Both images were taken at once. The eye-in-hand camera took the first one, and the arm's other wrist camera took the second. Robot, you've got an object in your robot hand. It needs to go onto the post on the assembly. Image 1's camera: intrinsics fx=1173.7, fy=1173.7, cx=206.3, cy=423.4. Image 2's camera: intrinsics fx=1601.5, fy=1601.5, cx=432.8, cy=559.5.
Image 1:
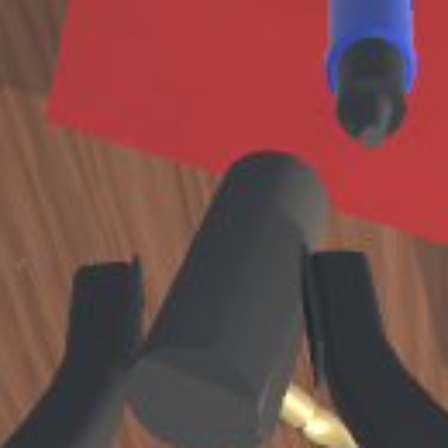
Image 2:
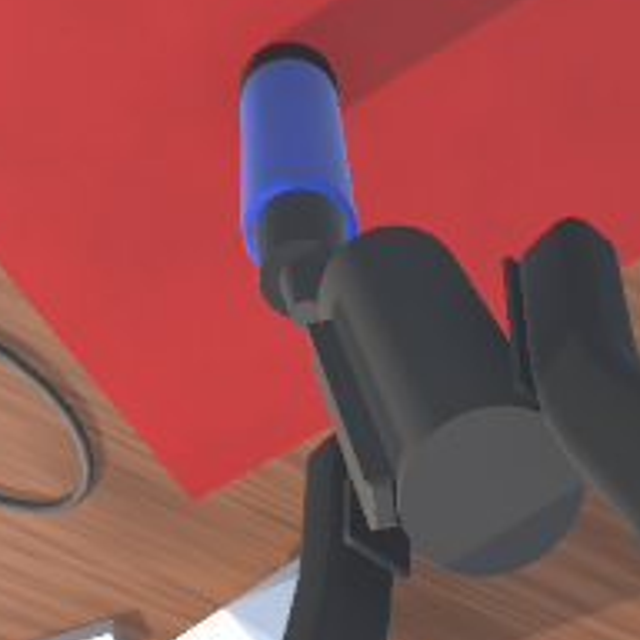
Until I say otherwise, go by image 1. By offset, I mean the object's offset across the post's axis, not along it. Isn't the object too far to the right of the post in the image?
No
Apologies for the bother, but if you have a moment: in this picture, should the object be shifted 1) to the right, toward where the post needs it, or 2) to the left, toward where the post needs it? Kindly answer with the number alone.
1
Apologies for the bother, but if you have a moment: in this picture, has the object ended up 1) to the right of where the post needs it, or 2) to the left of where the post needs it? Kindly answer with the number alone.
2
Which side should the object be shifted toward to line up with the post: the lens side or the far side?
the lens side
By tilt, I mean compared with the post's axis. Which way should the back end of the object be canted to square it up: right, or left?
It should be canted right.
